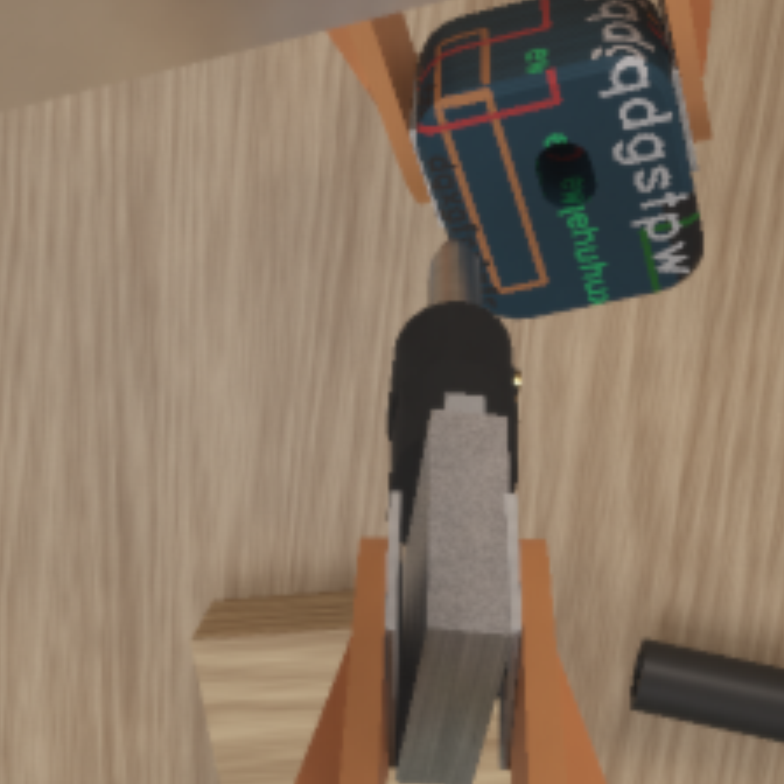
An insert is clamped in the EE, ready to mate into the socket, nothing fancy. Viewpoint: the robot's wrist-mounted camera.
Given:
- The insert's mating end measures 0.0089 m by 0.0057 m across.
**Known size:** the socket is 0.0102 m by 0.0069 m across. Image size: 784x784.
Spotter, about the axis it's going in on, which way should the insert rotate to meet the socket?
Counterclockwise

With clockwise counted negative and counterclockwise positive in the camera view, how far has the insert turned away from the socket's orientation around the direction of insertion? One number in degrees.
-24°

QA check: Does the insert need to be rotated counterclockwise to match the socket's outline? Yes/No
Yes

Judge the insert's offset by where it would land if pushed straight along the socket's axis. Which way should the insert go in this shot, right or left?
It should go right.

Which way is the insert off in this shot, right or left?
It's off to the left.

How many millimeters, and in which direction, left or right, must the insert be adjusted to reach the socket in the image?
13.8 mm, right

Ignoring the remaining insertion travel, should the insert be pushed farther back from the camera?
Yes.

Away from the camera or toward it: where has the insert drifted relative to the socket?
Toward it

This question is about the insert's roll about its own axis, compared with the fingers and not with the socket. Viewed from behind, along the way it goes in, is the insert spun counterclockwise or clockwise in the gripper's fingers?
clockwise
